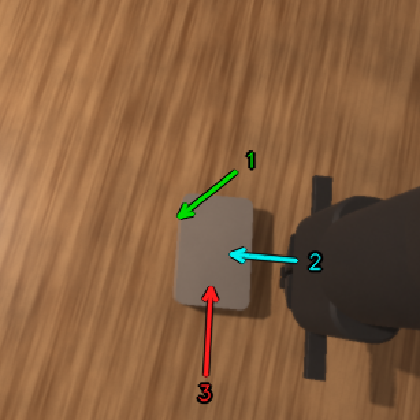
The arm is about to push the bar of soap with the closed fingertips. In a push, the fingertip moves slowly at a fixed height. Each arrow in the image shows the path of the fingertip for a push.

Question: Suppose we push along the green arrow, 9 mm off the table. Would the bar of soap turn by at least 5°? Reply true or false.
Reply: true
